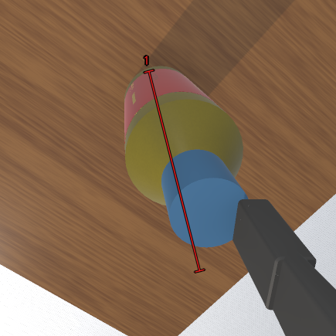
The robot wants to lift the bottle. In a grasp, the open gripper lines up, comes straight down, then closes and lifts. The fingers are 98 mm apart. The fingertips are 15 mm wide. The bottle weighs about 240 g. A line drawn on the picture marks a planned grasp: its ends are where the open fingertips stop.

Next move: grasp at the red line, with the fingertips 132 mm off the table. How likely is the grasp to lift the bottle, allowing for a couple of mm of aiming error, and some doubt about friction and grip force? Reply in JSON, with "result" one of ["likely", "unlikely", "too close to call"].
{"result": "likely"}
